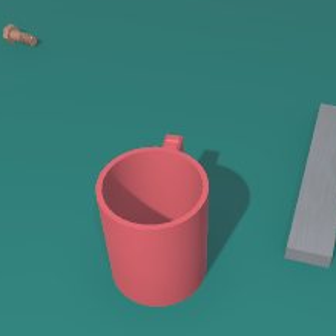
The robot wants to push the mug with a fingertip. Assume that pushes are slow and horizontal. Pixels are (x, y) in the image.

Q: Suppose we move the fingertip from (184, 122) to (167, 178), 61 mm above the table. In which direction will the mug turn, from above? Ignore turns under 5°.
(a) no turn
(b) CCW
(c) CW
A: a
